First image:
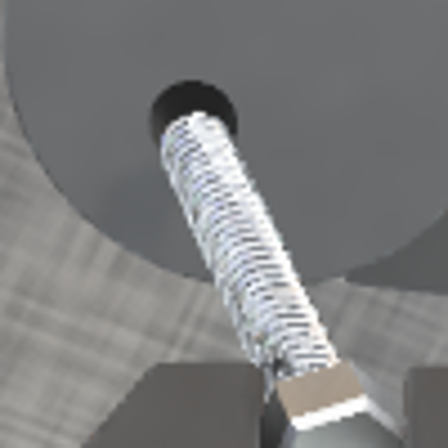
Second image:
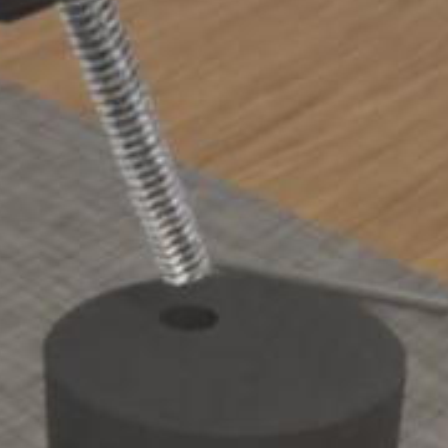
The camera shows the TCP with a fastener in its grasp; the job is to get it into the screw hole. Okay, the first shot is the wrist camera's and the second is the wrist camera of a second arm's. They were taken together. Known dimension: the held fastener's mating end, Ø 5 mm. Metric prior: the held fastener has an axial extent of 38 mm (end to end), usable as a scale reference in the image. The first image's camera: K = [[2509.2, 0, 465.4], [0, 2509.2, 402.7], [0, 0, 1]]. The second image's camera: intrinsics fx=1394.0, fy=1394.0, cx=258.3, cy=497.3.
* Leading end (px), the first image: (193,143)
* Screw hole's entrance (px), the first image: (193,123)
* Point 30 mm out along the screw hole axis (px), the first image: (162,254)
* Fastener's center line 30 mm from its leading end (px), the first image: (308,390)
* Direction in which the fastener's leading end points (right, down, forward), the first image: [-0.31, -0.57, 0.76]
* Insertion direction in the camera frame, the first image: [-0.04, -0.36, 0.93]
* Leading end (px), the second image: (187,272)
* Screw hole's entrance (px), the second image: (188,317)
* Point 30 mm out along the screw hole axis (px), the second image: (193,12)
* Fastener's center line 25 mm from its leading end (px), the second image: (100,42)
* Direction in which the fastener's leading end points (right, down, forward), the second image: [0.27, 0.70, 0.66]
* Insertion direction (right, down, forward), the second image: [-0.04, 0.85, 0.52]
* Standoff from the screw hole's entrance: 5.0 mm
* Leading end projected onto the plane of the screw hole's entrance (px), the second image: (186,319)
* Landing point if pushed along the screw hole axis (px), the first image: (198,124)
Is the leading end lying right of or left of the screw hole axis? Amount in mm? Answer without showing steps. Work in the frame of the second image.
Left, 0.1 mm
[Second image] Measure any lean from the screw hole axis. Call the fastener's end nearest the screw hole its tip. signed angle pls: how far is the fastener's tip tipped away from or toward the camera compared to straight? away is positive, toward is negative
+11°
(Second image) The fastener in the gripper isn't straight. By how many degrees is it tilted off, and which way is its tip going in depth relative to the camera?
11°, tip away from the camera
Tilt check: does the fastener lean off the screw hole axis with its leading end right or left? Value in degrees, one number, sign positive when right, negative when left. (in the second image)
19
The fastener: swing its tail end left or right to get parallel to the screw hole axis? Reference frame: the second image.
Right
